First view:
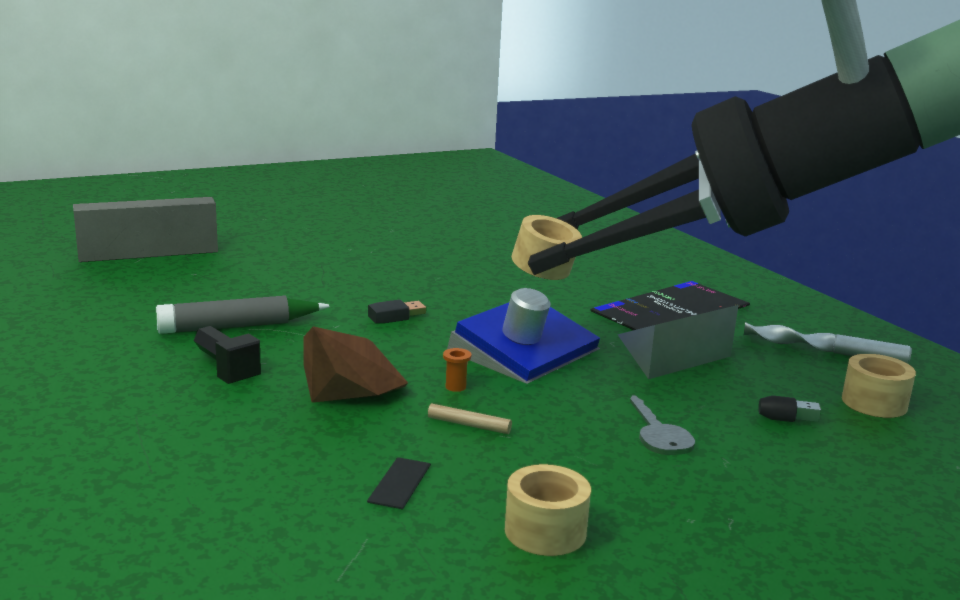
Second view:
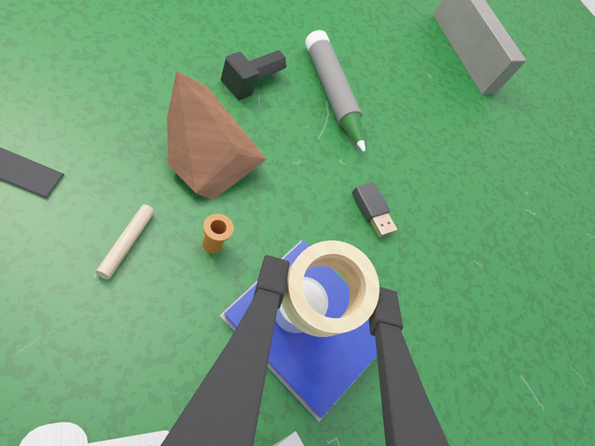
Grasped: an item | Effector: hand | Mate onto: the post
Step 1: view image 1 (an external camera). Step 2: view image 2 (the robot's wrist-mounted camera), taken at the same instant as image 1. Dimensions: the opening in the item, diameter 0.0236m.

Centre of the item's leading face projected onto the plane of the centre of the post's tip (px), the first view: (532, 293)
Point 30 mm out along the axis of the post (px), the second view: (317, 286)
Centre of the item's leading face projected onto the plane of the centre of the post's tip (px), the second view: (312, 302)
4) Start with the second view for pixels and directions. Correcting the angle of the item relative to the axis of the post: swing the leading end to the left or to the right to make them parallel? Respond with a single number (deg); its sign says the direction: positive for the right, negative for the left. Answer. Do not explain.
0
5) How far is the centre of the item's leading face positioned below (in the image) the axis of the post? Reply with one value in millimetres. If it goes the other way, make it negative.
1
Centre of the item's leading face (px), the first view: (540, 264)
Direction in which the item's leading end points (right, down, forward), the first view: [-0.26, 0.84, 0.47]
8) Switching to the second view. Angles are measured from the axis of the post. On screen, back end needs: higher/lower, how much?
Higher, 3°
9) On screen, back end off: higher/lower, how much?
Lower, 3°
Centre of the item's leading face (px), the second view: (321, 294)
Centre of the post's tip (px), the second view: (304, 300)
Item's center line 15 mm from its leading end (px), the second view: (330, 288)
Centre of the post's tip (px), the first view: (531, 296)
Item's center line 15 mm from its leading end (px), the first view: (548, 240)
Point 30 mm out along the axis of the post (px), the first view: (544, 249)
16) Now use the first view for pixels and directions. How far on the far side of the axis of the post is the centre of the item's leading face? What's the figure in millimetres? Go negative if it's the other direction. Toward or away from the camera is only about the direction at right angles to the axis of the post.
4
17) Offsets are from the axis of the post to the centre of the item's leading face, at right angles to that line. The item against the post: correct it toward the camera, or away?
toward the camera
